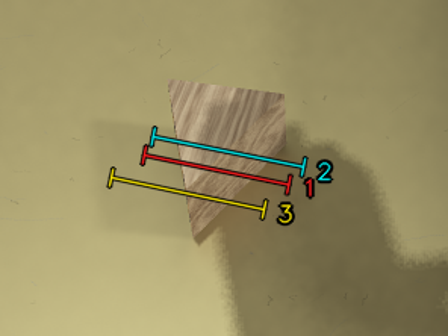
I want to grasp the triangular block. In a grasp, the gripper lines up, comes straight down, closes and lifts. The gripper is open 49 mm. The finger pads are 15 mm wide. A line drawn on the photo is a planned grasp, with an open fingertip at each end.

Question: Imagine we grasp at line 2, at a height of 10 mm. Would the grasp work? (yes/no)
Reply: yes
